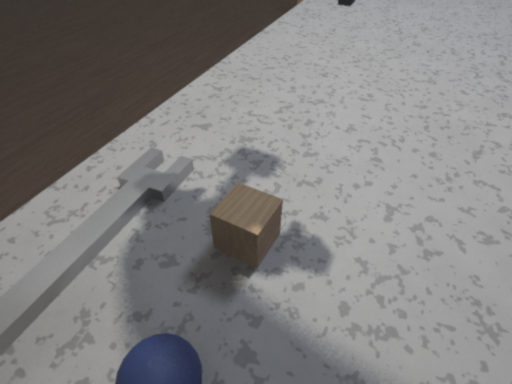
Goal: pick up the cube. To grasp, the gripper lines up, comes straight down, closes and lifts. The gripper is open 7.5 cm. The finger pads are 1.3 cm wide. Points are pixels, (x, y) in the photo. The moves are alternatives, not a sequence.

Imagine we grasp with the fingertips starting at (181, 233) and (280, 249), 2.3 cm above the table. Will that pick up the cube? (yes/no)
no

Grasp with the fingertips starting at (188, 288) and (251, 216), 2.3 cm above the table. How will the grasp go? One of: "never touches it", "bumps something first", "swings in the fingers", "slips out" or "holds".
bumps something first

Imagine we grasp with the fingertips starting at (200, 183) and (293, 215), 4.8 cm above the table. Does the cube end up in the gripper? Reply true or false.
false
